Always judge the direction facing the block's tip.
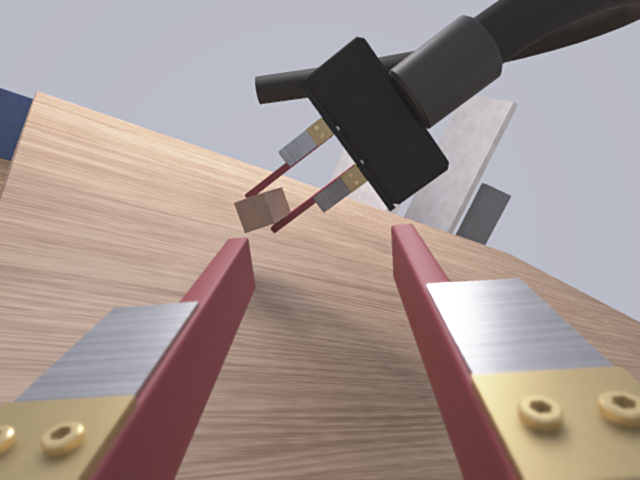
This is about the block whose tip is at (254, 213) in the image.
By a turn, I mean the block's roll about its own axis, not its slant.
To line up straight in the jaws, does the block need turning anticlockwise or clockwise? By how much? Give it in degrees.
18° anticlockwise
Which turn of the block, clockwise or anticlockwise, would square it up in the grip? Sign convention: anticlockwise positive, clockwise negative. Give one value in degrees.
18
